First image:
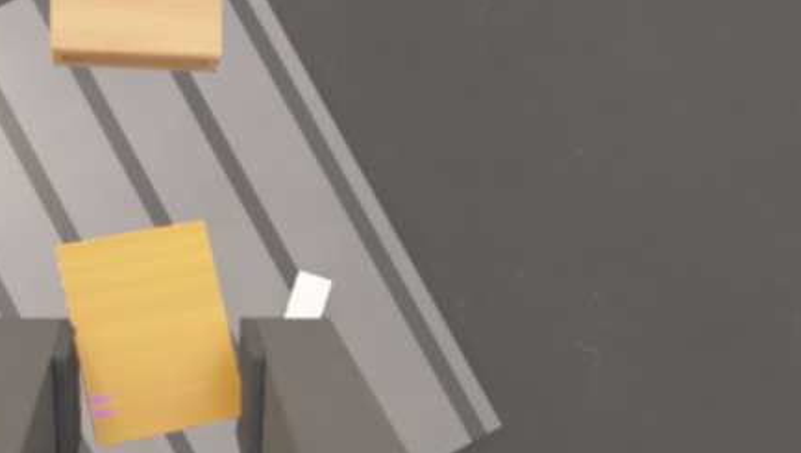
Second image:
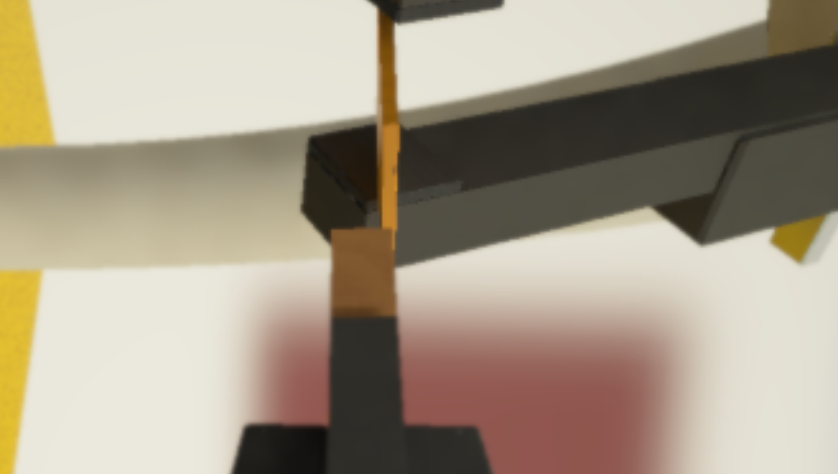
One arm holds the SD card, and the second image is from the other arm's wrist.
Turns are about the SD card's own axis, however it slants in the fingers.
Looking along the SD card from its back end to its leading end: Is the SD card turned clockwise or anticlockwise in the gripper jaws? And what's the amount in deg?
8° clockwise
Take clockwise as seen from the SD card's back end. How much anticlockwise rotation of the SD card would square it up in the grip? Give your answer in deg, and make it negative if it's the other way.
8
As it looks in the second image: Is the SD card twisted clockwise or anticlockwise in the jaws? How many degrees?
8° anticlockwise
